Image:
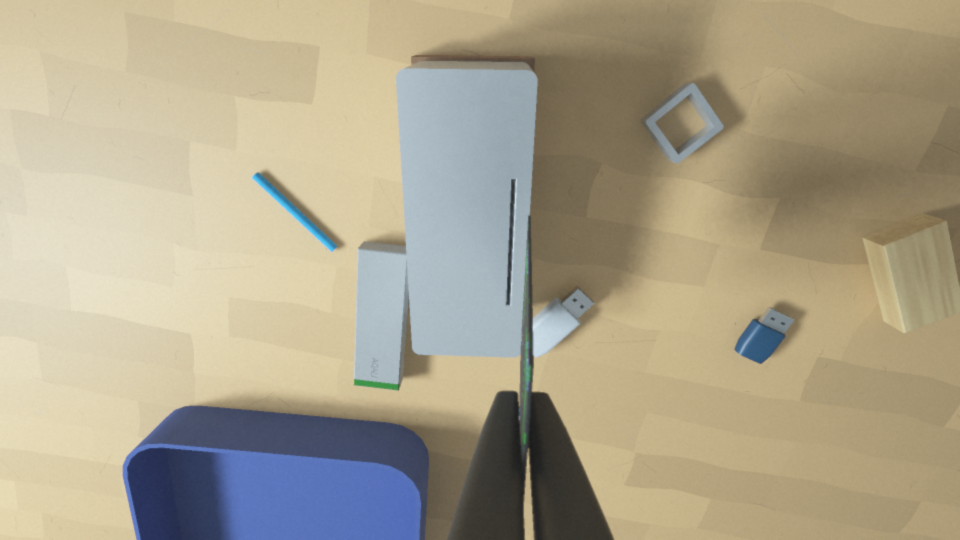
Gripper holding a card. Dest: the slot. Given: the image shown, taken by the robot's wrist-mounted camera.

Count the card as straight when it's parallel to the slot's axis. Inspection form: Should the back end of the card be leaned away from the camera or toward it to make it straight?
The back end should be leaned 2° away from the camera.
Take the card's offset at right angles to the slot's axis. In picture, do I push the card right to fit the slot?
No
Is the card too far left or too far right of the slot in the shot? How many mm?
Right, 4 mm
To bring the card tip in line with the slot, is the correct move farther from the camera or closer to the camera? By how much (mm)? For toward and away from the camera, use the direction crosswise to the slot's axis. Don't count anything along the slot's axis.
closer, 6 mm
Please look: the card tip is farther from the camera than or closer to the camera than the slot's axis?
farther
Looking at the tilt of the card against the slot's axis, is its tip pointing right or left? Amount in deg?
right, 3 deg
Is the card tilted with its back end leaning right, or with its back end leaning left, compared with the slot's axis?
left
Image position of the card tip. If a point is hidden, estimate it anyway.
(525, 286)
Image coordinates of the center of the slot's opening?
(510, 246)
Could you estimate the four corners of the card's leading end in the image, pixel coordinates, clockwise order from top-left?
(527, 219), (530, 219), (523, 346), (520, 346)
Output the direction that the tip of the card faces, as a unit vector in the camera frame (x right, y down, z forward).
[0.09, -0.41, 0.91]
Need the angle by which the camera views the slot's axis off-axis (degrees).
24 deg
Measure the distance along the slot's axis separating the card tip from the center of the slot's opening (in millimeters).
24 mm
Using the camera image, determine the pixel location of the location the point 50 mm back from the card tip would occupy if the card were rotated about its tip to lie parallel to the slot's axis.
(533, 375)
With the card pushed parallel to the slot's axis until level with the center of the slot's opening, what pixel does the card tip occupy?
(522, 258)
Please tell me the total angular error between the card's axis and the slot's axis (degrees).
3 deg
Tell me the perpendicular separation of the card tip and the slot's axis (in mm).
7 mm
